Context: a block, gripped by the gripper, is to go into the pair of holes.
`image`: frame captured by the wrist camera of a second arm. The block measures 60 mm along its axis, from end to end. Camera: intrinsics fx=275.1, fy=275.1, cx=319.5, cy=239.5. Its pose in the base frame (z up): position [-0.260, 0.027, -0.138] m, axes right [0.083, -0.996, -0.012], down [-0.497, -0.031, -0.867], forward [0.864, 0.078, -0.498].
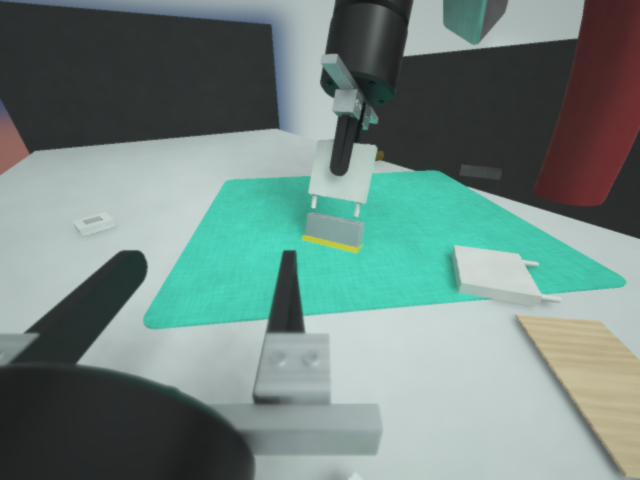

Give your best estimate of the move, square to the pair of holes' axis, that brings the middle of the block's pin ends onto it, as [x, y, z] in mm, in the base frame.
[2.0, -2.1, -0.7]
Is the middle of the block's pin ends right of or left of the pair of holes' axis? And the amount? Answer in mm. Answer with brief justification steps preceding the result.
Leading end at (333, 212), pair of holes at (335, 218)
Gap along the axis ≈ 5.3 mm
Pushed straight in, it lands at (332, 218)
Its miss has a component of 2.3 px left
Scale that way ≈ 1.11 px/mm
Offset = 2.3 / 1.11 = 2.1 mm
So: 2.1 mm left
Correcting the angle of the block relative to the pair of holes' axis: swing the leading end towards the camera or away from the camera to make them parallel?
away
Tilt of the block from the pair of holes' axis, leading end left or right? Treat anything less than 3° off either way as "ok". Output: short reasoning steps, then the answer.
Leading end at (333, 212)
30 mm back along its center line: (340, 178)
If it were straight, that would be at (337, 178)
The difference has a component of 2.3 px right
At about 1.15 px/mm, that's 2.3 / 1.15 = 2.0 mm
Its tail end leans asin(2.0 / 30) = 4° that way, so its leading end points left
So: left
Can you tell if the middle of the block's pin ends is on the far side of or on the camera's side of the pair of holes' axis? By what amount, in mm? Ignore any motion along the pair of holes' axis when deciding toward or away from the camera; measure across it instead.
Unclear from this view: probably between 18.0 mm to the camera's side and 1.0 mm to the far side. I'd look again from closer, or from another side.
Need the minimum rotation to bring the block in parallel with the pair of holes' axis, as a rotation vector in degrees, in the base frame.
[-4, -8, 0]
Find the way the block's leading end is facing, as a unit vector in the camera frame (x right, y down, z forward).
[-0.18, 0.97, 0.14]
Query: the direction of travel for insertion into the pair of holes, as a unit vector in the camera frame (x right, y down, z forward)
[-0.11, 0.95, 0.28]
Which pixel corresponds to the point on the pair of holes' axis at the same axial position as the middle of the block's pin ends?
(335, 212)
